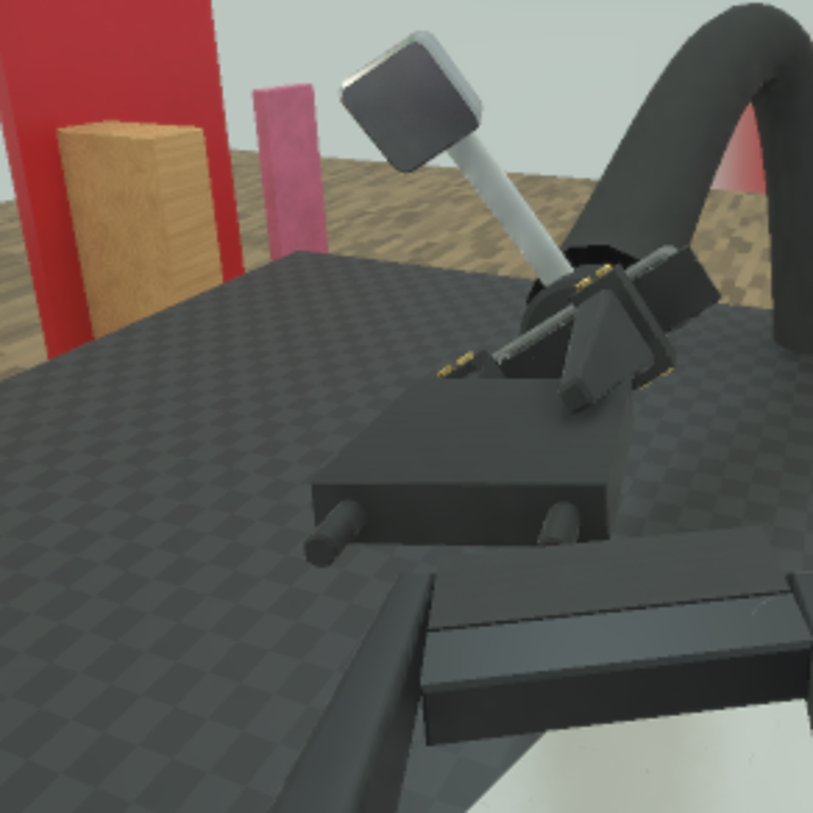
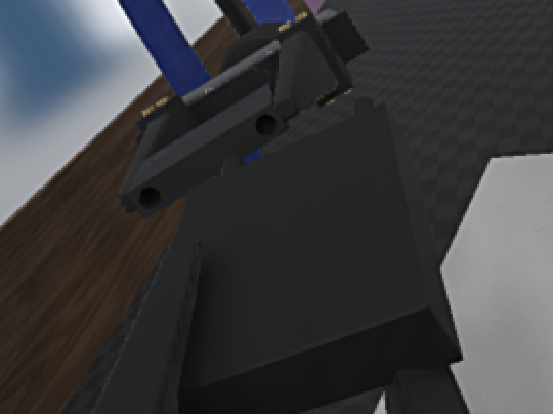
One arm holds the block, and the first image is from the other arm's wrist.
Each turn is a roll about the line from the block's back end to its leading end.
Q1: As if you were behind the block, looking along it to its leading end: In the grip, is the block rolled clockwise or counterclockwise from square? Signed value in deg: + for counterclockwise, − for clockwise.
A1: 30.4
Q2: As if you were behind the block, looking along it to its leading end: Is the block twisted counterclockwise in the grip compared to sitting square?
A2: yes
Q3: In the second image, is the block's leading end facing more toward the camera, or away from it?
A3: away
